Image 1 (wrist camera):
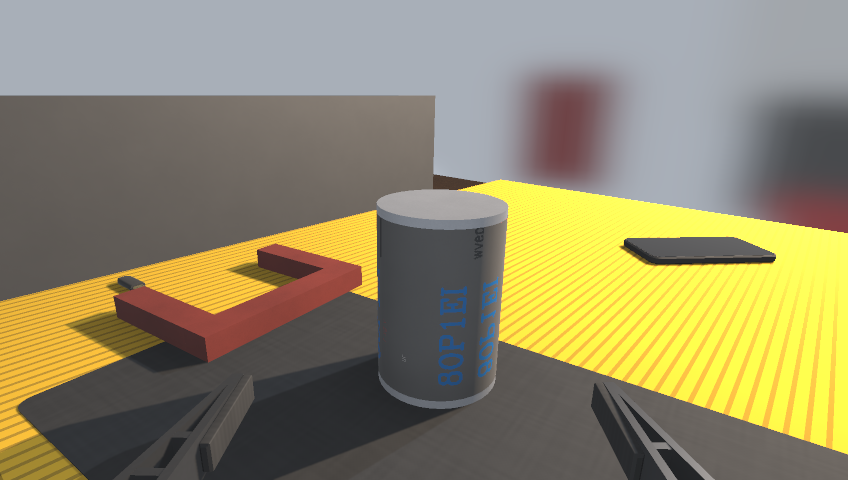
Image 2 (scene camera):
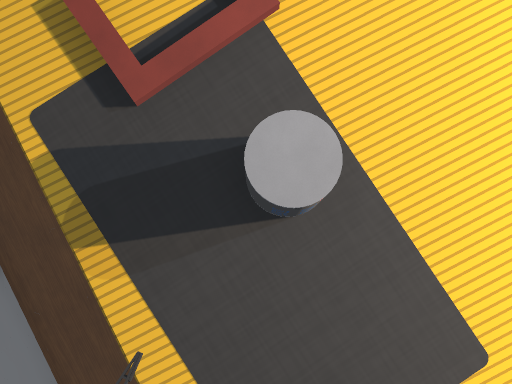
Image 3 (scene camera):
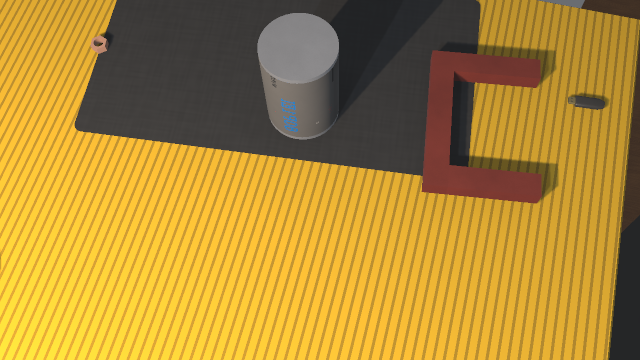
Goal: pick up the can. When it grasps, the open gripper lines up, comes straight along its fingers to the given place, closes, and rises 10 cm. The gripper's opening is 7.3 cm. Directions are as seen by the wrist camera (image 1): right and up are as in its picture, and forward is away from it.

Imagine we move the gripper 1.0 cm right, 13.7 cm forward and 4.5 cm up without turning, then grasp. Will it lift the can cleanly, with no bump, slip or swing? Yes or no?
No

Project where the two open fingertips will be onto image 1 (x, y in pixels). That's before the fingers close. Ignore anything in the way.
(369, 212) and (515, 215)

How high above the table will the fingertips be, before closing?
11.2 cm
